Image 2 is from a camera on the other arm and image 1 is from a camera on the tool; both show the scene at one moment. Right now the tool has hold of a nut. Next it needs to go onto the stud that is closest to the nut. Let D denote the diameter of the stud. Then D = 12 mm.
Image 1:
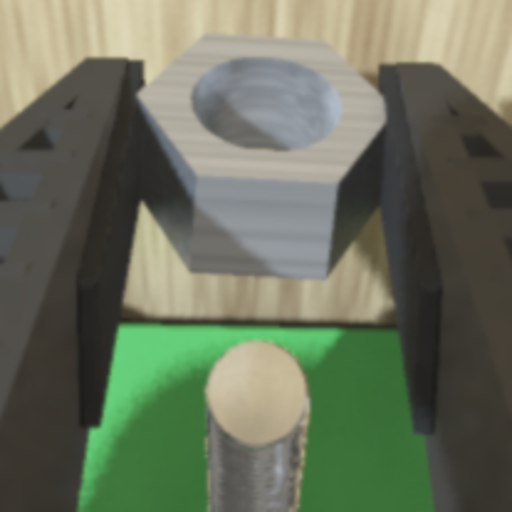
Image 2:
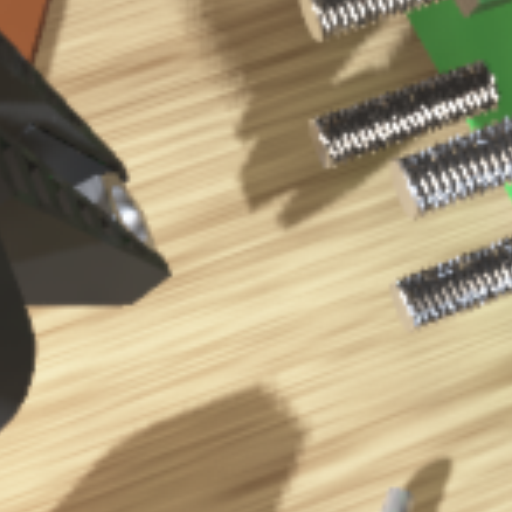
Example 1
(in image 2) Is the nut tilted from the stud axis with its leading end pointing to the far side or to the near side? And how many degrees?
19° to the near side
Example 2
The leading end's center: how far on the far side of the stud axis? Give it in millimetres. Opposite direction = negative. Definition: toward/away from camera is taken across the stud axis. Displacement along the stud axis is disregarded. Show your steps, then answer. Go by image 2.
Image 2: leading end at (129, 213), stud at (318, 144)
Image 1: leading end at (257, 196), stud at (257, 391)
Let g be the gap along the axis, d the offset away from image 2's camera, and s the offset downward in image 2
s ≈ 0.6 mm
In image 2 it looks 42.7 mm out along the axis: 0.98 g + 0.19 d = 42.7
In image 1 it looks 15.3 mm out along the axis: 0.35 g + 0.78 d + 0.52 s = 15.3
Solving: g = 43.6 mm, d = -0.4 mm
Answer: -0.4
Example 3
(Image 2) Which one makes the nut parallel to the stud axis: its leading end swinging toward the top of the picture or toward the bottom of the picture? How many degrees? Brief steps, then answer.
Leading end at (129, 213)
10 mm back along its center line: (90, 235)
If it were straight, that would be at (84, 229)
The difference has a component of 7.6 px toward the bottom of the picture
At about 4.76 px/mm, that's 7.6 / 4.76 = 1.6 mm
Its tail end leans asin(1.6 / 10) = 9° that way, so its leading end points toward the top of the picture
Answer: 9° down
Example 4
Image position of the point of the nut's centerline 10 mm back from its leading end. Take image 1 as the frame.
(266, 103)
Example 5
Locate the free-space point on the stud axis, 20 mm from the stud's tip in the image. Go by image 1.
(260, 313)
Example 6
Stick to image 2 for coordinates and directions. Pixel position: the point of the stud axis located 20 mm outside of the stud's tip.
(232, 174)
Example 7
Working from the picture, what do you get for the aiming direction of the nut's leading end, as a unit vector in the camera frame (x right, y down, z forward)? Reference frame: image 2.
[0.88, -0.45, -0.18]
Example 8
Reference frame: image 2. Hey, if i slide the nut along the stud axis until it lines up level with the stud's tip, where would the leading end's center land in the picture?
(319, 146)
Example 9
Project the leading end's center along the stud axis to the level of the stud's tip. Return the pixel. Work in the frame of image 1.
(251, 390)
